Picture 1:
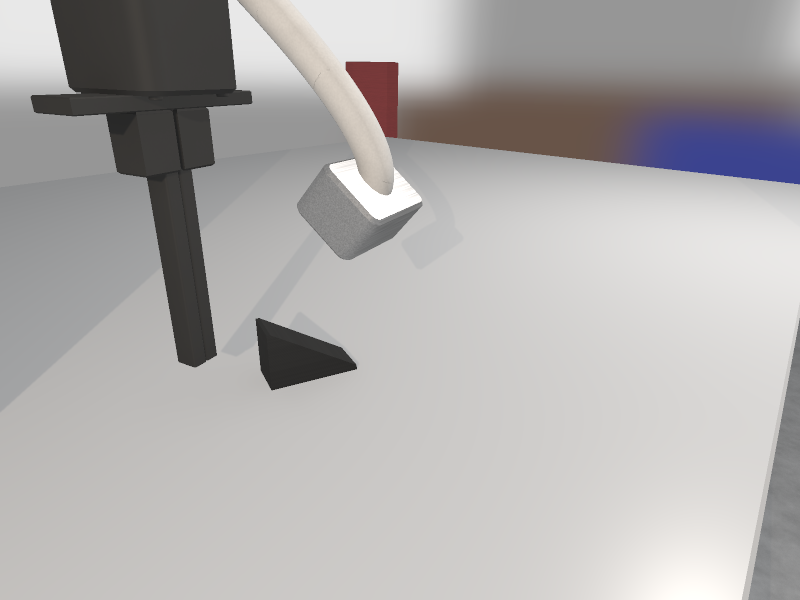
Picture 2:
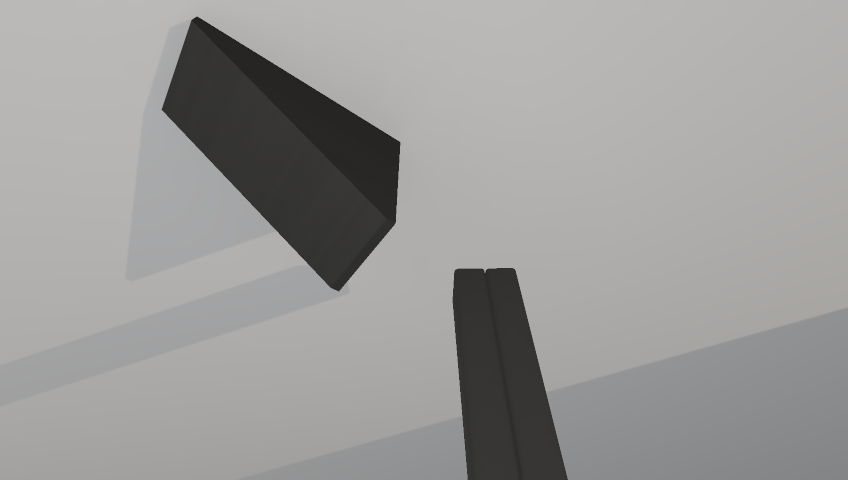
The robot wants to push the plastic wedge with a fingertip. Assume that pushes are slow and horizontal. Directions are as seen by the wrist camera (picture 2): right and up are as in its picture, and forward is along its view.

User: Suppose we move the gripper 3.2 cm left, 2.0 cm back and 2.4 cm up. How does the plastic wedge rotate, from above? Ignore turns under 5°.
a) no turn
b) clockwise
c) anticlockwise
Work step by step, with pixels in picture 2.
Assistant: The push goes from (483, 286) to (340, 181).
In picture 2, it goes mostly left.
The center of mass is at (305, 162). Projected to the push's height, it's at (294, 189).
The push's line passes above the center of mass.
Pushing left, above the center of mass, turns it counterclockwise.
Answer: c

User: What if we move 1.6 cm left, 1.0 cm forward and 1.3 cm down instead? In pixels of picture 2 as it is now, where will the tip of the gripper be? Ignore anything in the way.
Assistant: (418, 330)
